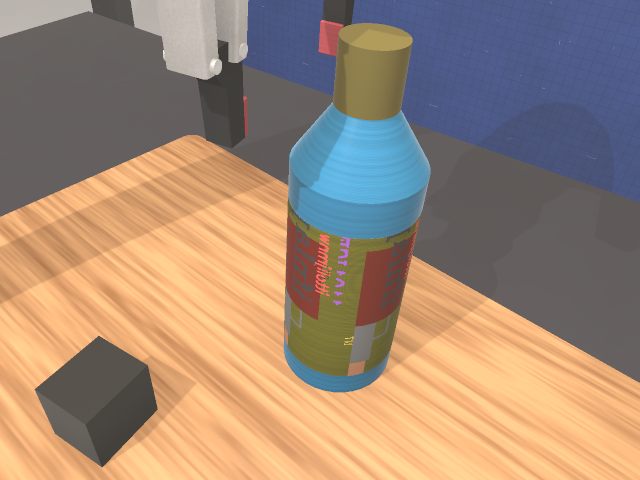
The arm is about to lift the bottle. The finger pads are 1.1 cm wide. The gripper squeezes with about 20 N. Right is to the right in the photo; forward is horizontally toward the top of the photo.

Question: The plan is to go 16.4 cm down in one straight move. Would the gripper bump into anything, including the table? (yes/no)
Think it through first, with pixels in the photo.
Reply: Path of the gripper's tip: [288, 88] to [281, 338]
Height above the table: 15.6 cm to -0.8 cm
After 6.0 cm, the body of the gripper hits the bottle at [341, 30].
Answer: yes
